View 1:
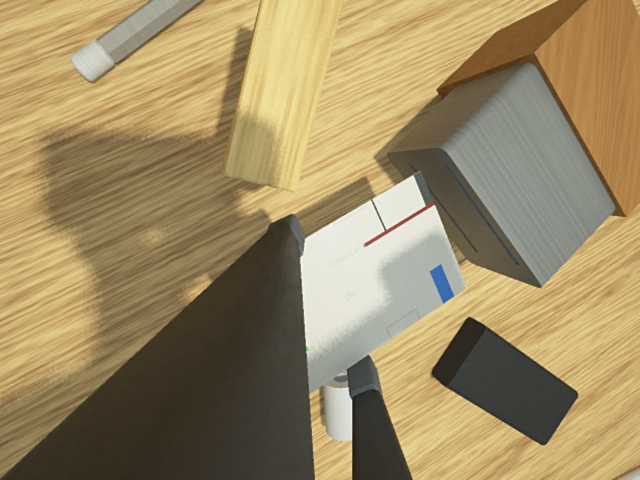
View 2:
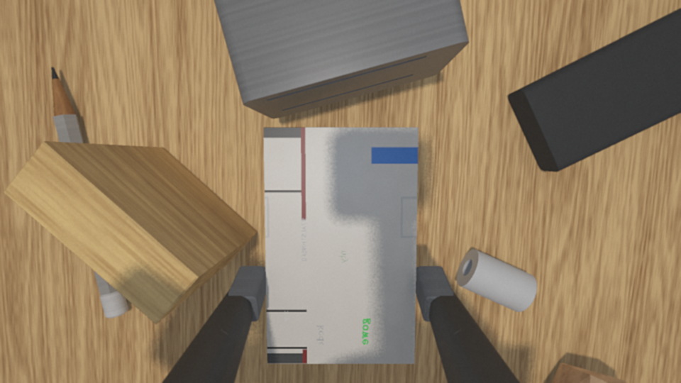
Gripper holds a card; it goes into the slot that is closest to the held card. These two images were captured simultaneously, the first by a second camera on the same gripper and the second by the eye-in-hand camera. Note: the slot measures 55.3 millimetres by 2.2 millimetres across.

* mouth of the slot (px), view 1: [483, 217]
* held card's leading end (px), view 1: [445, 232]
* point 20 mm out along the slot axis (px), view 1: [448, 252]
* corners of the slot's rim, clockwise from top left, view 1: [443, 164], [446, 164], [519, 265], [515, 263]
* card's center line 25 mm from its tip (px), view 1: [393, 264]
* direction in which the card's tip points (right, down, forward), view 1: [0.85, -0.50, 0.18]
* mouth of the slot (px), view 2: [345, 78]
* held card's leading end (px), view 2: [340, 127]
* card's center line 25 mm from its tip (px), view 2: [340, 198]
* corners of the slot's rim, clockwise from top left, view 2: [266, 99], [426, 55], [424, 57], [268, 100]
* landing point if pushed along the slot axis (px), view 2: [330, 84]
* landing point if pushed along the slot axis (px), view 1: [471, 206]
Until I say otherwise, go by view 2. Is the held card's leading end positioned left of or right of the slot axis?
left
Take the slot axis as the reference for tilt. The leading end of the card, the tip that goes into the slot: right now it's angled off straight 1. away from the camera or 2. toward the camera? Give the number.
1
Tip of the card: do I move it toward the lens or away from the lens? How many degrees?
Toward the lens, 2°
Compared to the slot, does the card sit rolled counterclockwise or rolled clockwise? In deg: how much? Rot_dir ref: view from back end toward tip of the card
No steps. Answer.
clockwise, 2°
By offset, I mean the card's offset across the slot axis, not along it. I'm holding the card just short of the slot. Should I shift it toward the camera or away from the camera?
I should shift it toward the camera.
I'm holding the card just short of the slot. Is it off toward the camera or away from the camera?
It's off away from the camera.
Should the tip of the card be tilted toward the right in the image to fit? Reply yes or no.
no
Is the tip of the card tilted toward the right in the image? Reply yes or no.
yes
